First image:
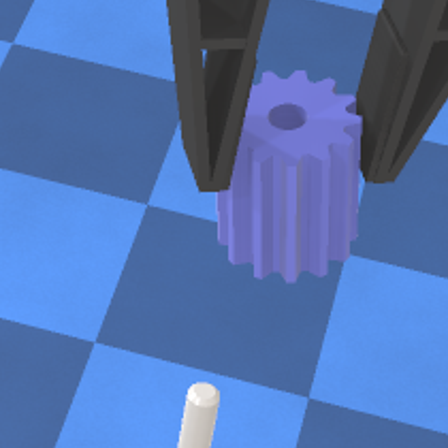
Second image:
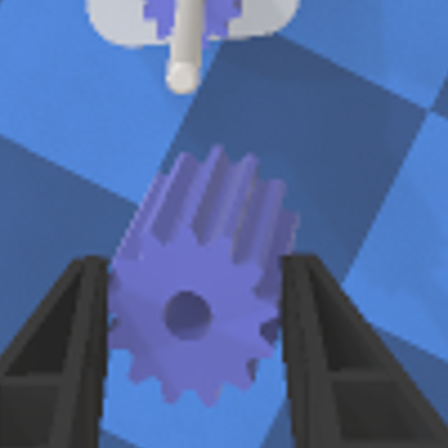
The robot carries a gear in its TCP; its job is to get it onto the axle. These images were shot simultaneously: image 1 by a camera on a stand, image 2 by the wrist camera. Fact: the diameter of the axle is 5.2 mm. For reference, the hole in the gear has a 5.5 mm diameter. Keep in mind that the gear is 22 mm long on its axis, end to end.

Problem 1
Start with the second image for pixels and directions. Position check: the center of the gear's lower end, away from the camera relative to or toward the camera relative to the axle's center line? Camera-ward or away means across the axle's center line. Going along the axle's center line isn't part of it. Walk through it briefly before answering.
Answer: The second image: leading end at (220, 224), axle at (182, 80)
The first image: leading end at (286, 233), axle at (204, 391)
Let g be the gap along the axis, d the offset away from the second image's camera, and s the offset to the right in the second image
s ≈ 6.4 mm
In the second image it looks 16.7 mm out along the axis: 0.33 g + 0.94 d - 0.04 s = 16.7
In the first image it looks 24.6 mm out along the axis: 0.68 g - 0.69 d + 0.23 s = 24.6
Solving: g = 38.6 mm, d = 4.5 mm
Answer: away
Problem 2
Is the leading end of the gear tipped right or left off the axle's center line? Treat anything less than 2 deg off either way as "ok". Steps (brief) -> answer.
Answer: Leading end at (220, 224)
20 mm back along its center line: (191, 305)
If it were straight, that would be at (218, 306)
The difference has a component of 27.2 px left
At about 8.94 px/mm, that's 27.2 / 8.94 = 3.0 mm
Its rear end leans asin(3.0 / 20) = 9° that way, so its leading end points right
Answer: right
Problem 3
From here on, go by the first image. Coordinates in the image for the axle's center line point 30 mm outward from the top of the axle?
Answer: (230, 254)
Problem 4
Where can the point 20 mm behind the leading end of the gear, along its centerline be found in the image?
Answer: (287, 129)
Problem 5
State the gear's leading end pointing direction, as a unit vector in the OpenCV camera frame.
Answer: [0.09, 0.72, 0.69]
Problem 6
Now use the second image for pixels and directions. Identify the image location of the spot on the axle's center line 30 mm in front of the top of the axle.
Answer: (174, 159)
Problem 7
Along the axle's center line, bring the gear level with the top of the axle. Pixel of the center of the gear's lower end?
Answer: (221, 111)
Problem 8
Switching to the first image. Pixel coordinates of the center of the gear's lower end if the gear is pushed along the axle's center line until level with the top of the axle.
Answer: (249, 410)
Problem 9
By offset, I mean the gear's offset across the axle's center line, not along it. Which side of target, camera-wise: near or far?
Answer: Near.
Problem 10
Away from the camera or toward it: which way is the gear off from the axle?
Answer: toward
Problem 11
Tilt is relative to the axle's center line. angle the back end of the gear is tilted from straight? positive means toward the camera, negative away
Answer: +3°
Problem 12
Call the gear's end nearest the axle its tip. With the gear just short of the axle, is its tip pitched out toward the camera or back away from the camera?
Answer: Back away from the camera
